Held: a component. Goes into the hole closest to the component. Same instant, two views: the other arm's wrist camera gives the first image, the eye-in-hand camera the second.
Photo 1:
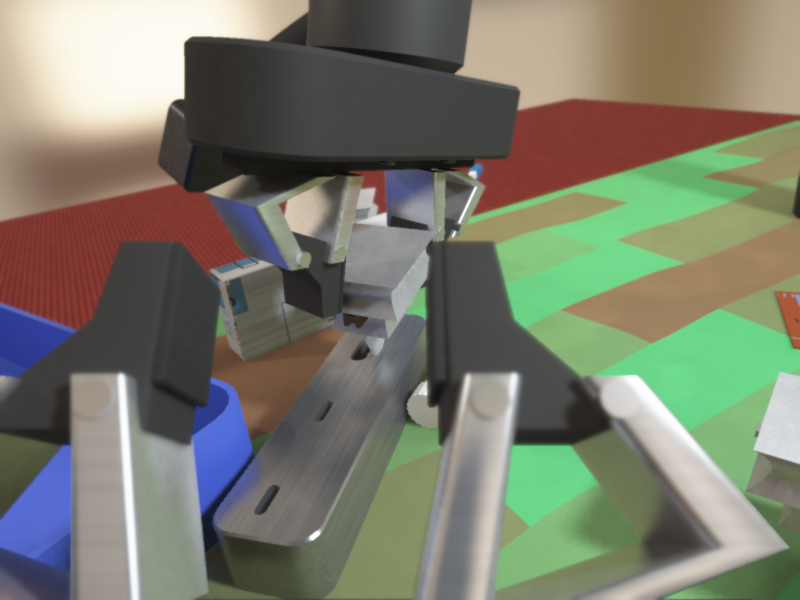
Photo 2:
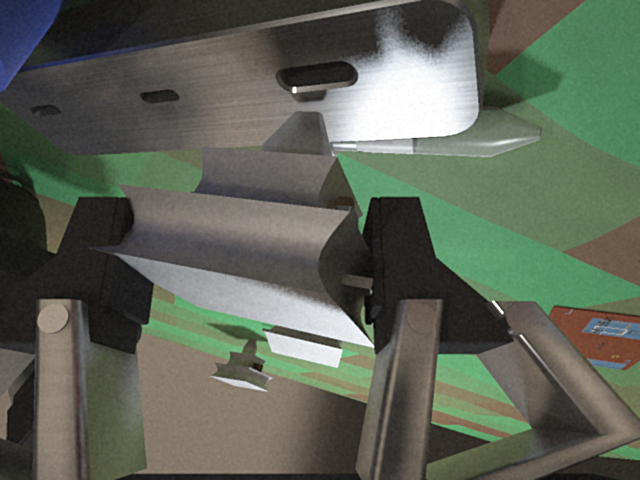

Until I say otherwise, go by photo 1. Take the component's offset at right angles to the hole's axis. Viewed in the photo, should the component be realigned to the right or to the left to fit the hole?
Left
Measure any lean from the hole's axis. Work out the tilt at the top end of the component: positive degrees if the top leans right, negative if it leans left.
+3°
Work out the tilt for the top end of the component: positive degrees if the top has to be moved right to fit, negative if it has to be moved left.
-3°
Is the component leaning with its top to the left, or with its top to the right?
Top to the right
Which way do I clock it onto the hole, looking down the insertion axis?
Counterclockwise
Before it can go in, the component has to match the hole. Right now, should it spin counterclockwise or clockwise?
counterclockwise
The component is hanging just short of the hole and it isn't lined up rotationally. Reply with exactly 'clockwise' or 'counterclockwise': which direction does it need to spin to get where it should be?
counterclockwise
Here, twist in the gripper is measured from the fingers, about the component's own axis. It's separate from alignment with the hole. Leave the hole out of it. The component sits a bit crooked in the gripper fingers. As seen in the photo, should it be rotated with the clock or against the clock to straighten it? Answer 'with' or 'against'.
with
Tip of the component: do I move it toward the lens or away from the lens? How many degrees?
Toward the lens, 6°
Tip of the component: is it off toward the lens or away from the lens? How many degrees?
Away from the lens, 6°
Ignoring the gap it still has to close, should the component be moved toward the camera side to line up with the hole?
No
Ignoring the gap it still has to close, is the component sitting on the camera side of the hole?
Yes
